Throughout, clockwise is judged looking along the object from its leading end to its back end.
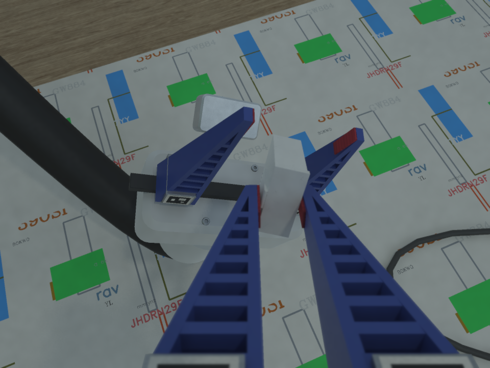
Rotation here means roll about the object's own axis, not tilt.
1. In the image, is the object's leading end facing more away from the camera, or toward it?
away

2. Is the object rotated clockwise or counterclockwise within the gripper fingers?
counterclockwise
